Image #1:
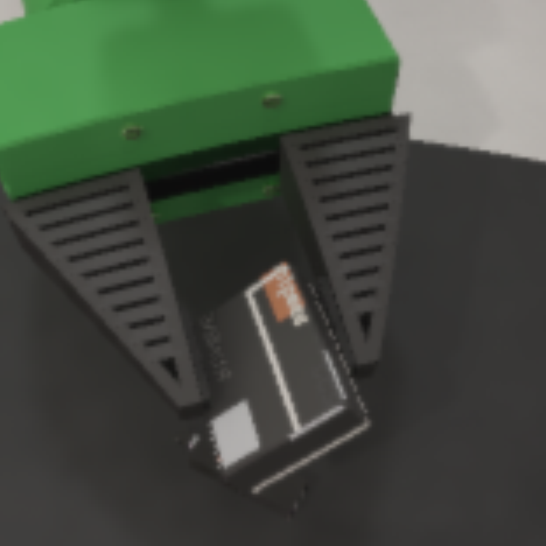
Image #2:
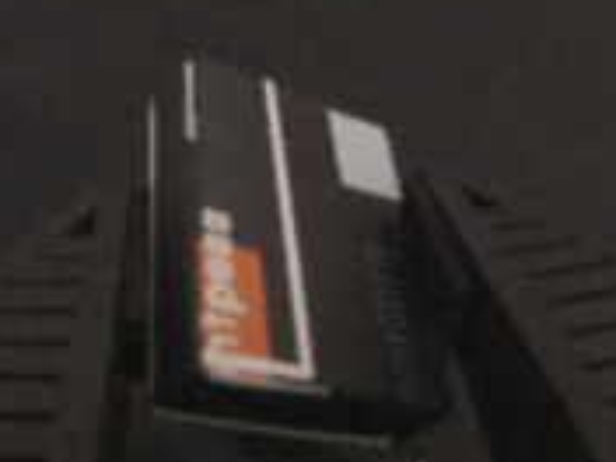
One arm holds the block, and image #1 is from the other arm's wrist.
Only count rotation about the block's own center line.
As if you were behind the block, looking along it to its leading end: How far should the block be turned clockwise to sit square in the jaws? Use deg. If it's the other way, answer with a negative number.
-30
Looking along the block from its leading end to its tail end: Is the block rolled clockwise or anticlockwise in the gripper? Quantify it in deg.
Anticlockwise, 30 deg
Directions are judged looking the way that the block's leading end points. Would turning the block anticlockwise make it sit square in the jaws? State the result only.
Yes
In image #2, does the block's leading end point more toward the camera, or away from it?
Away
